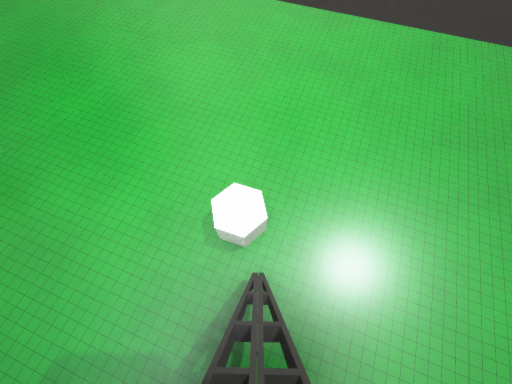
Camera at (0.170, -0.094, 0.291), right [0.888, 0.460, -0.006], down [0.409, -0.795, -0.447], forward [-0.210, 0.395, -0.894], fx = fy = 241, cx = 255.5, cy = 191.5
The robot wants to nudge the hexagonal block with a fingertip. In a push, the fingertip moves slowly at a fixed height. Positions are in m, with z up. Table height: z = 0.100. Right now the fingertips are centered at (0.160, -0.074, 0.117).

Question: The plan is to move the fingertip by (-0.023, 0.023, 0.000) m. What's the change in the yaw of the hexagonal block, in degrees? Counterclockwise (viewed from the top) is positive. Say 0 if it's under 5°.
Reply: 0
